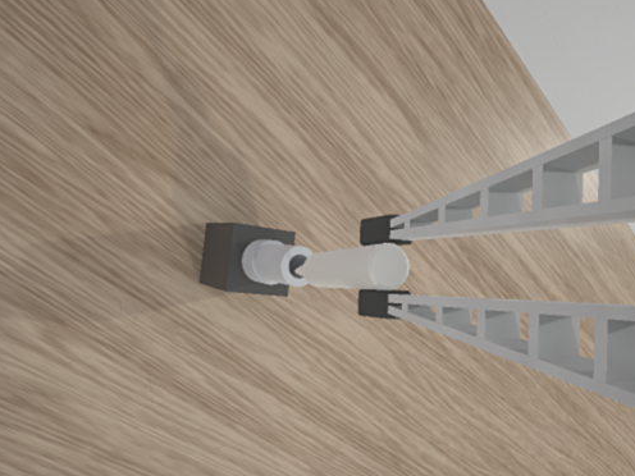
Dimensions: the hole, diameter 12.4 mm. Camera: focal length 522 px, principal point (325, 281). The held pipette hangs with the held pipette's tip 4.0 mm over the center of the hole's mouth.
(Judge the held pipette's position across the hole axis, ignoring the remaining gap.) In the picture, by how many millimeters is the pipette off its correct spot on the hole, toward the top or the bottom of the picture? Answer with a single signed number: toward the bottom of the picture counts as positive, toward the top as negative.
+2.4 mm

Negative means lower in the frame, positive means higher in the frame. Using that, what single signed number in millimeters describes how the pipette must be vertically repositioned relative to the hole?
+2.4 mm

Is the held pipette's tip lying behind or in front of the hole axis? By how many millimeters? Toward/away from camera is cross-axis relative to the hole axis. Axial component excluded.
In front, 3.0 mm

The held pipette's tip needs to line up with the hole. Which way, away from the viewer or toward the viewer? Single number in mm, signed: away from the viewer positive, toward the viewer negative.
3.0

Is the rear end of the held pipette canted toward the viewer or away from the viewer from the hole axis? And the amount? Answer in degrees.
Toward, 11 degrees

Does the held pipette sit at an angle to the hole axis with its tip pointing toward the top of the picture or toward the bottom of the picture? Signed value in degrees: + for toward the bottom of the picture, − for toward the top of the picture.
4
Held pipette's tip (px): (297, 271)
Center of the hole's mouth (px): (299, 266)
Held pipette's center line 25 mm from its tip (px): (314, 270)
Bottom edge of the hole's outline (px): (297, 278)
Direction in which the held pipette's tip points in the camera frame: [-0.36, 0.00, 0.93]
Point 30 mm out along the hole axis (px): (331, 271)
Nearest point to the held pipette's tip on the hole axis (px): (303, 267)
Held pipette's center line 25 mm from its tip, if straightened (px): (323, 275)
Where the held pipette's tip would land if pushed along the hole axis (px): (293, 270)
